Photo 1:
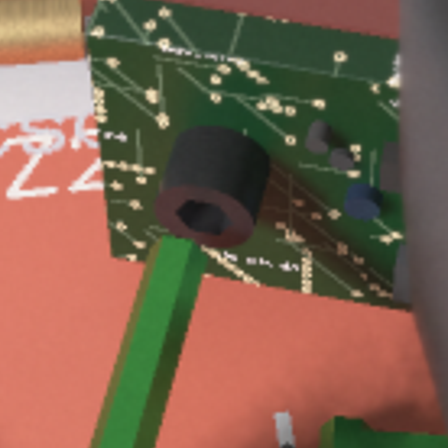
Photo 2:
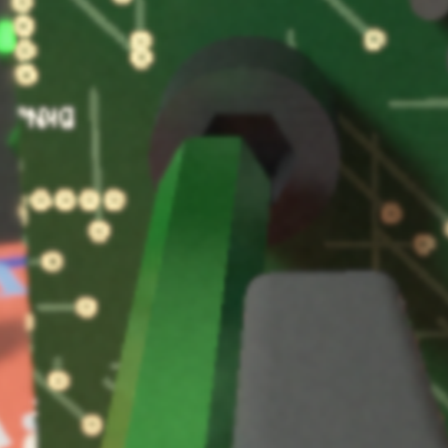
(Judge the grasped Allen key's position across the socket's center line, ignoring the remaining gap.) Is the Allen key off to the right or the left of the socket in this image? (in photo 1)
The left

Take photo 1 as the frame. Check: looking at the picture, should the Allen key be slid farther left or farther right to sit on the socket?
Farther right

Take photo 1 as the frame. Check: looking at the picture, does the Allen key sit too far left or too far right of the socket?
Too far left
